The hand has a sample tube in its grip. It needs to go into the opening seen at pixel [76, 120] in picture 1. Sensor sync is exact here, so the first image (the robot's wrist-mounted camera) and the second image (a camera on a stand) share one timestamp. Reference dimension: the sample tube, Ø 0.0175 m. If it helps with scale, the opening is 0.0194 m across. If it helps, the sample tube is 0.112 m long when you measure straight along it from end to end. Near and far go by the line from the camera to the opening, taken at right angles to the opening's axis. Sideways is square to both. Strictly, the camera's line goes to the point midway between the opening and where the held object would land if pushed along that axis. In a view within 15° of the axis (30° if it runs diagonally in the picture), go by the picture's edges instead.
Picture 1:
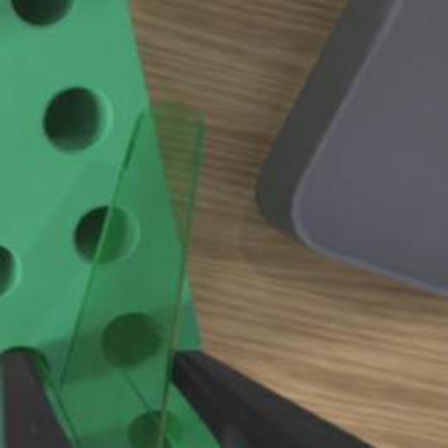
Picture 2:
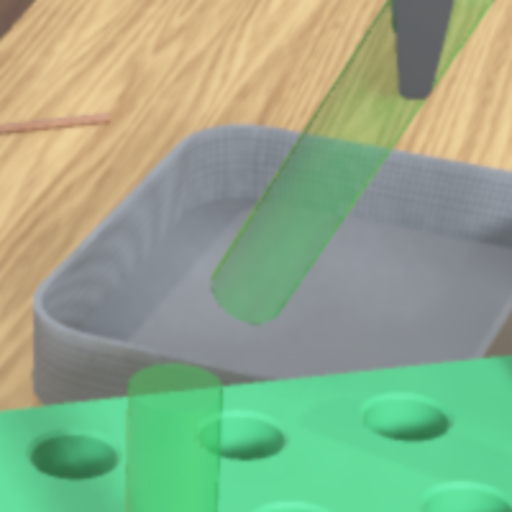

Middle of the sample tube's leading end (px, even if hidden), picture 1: [168, 130]
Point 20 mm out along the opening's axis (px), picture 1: [96, 129]
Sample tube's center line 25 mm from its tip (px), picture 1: [157, 178]
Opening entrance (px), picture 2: [242, 434]
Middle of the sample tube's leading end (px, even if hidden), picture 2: [245, 293]
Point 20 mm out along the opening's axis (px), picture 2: [245, 357]
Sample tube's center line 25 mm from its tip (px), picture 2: [287, 230]
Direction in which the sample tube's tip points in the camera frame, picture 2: [-0.26, 0.58, 0.77]
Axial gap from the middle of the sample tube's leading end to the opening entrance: 27.1 mm
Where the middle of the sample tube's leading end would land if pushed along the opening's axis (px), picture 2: [240, 396]
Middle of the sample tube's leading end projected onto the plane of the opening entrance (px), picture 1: [133, 116]

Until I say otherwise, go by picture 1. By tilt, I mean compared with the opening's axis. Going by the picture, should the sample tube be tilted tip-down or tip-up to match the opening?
tip-down

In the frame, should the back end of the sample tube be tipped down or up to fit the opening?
up

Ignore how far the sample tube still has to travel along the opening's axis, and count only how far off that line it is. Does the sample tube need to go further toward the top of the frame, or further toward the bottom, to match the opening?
Further toward the bottom

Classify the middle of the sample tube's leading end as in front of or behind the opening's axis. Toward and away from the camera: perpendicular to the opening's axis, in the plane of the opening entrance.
Behind

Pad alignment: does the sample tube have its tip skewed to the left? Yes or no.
No

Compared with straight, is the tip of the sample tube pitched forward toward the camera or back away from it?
The tip is pitched back away from the camera.

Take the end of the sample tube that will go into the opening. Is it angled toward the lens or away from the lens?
Away from the lens

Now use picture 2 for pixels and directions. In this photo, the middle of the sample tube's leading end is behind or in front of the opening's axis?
Behind
